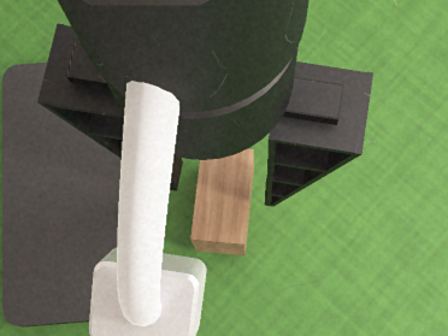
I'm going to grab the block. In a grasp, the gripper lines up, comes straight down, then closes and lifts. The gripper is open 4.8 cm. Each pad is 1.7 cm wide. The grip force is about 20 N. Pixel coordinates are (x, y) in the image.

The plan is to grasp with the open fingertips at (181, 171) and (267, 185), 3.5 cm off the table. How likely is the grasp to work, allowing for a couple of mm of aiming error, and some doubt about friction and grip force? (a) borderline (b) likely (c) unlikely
a
